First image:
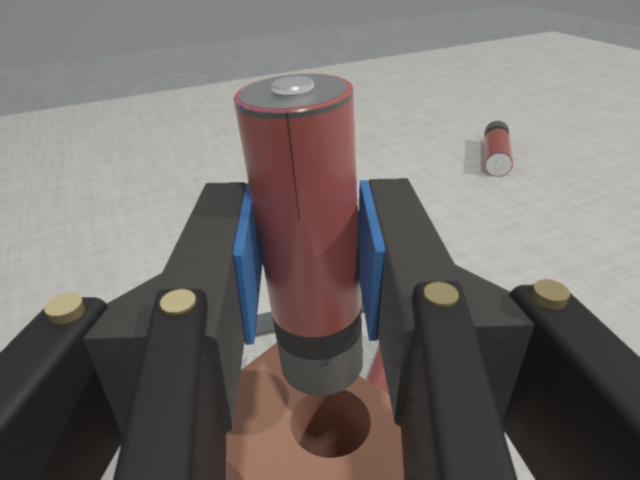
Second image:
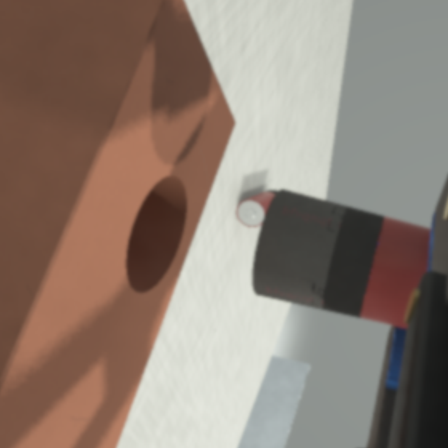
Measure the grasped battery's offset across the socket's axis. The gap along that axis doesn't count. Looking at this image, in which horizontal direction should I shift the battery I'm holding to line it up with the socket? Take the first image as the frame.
To the right.
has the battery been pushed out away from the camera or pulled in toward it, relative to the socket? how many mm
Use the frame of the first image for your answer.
pushed out away from the camera, 5.0 mm
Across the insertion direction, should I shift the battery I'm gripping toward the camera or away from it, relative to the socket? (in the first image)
I should shift it toward the camera.
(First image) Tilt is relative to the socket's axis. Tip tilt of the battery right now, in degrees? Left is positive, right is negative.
-3°
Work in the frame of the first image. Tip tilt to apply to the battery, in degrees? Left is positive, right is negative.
+3°
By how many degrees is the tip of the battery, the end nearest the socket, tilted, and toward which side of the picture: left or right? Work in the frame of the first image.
3° to the right
